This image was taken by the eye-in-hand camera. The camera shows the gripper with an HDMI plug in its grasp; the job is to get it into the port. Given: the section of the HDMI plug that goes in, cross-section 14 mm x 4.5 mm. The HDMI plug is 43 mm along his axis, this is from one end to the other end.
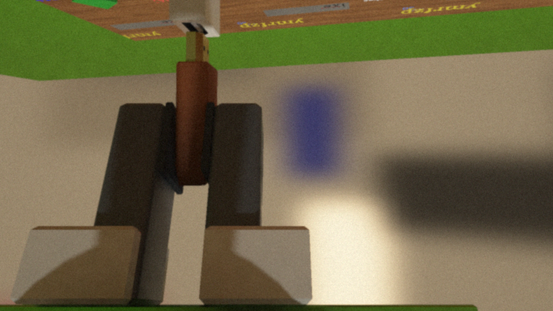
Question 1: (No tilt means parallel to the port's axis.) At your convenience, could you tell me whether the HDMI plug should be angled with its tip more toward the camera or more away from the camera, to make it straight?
Away
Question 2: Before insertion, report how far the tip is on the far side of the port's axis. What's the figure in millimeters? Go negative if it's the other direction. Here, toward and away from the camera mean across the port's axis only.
0.4
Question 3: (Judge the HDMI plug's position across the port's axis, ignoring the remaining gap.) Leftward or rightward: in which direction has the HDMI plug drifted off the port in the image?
Rightward
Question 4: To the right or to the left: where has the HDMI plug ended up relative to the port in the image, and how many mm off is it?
To the right, 0.7 mm
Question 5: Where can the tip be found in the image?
(198, 36)
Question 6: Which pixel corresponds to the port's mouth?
(196, 29)
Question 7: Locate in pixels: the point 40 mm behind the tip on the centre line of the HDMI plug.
(197, 169)
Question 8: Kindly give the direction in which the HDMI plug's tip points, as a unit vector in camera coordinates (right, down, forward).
[0.00, -1.00, 0.05]
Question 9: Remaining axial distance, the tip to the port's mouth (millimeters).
2.1 mm
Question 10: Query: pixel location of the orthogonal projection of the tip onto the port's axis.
(196, 36)
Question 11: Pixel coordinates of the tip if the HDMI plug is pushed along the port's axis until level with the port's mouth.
(198, 29)
